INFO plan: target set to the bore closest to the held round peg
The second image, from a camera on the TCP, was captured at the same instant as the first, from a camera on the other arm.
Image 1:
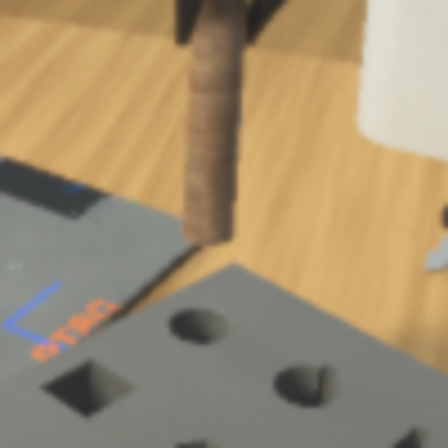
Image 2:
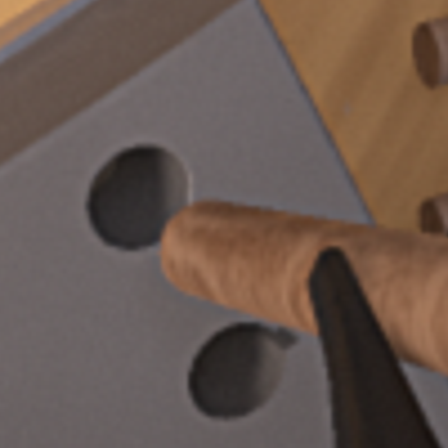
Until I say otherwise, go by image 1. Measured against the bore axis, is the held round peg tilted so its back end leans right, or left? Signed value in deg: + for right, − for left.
-2
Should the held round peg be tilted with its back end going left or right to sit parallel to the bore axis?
Right
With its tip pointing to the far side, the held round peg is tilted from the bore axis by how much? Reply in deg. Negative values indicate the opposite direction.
-10
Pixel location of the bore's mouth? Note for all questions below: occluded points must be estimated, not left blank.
(200, 324)
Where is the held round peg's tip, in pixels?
(207, 236)
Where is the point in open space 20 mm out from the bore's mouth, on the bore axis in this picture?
(209, 236)
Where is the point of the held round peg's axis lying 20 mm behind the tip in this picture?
(213, 134)
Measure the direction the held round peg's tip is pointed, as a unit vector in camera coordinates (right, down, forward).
[-0.09, 0.96, 0.26]
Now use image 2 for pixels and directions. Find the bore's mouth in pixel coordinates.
(140, 198)
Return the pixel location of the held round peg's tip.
(205, 247)
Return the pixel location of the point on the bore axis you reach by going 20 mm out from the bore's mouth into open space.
(207, 247)
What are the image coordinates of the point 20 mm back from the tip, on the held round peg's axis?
(294, 269)
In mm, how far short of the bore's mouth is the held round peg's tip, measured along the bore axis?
20.1 mm
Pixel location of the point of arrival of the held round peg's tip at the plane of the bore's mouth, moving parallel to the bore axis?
(137, 198)
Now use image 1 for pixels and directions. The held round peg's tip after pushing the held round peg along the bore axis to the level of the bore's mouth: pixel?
(199, 325)
